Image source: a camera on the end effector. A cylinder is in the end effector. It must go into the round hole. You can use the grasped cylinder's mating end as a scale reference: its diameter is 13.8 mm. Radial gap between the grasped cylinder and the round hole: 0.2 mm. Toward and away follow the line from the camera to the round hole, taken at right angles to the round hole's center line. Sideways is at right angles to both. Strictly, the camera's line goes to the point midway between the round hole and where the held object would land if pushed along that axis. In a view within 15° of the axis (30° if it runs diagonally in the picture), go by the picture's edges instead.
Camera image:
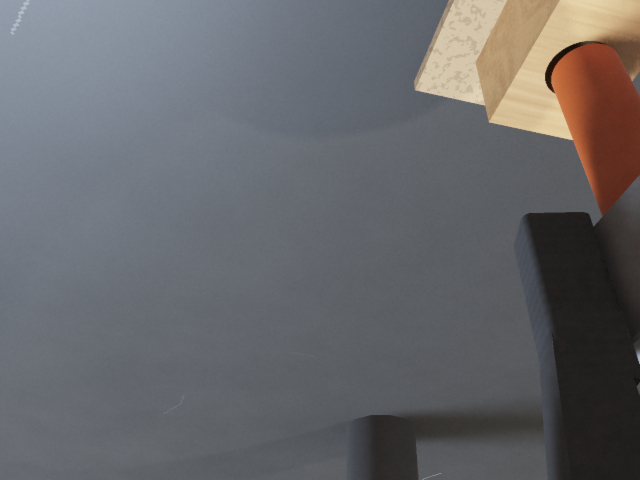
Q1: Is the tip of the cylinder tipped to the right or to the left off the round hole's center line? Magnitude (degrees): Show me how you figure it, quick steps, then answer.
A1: Tip at (585, 72)
30 mm back along its center line: (629, 170)
If it were straight, that would be at (626, 172)
The difference has a component of 3.4 px to the right
At about 6.24 px/mm, that's 3.4 / 6.24 = 0.5 mm
Its rear end leans asin(0.5 / 30) = 1° that way, so its tip points to the left
Answer: Left, 1°

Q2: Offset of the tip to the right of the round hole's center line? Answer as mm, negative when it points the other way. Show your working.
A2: Tip at (585, 72), round hole at (579, 70)
Gap along the axis ≈ 1.1 mm
Pushed straight in, it lands at (583, 69)
Its miss has a component of 4.5 px to the right
Scale that way ≈ 5.26 px/mm
Offset = 4.5 / 5.26 = 0.9 mm
Answer: 0.9

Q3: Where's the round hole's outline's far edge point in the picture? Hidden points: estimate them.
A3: (588, 92)

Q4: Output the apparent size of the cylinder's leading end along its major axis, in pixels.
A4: 73 px

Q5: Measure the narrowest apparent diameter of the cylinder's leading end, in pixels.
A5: 50 px

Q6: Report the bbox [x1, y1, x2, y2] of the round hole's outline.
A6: [545, 41, 614, 96]

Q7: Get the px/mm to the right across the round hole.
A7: 5.2

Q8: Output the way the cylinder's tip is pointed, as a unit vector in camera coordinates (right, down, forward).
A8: [0.02, -0.77, 0.64]

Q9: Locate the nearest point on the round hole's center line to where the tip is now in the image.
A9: (580, 73)
